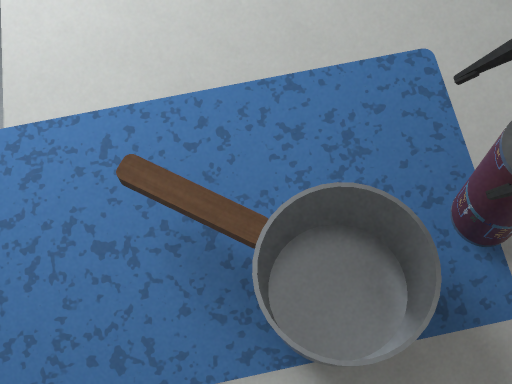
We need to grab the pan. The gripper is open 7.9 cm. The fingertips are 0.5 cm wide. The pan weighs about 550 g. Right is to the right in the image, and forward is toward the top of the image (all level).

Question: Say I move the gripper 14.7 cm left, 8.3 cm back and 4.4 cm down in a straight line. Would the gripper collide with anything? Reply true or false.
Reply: false
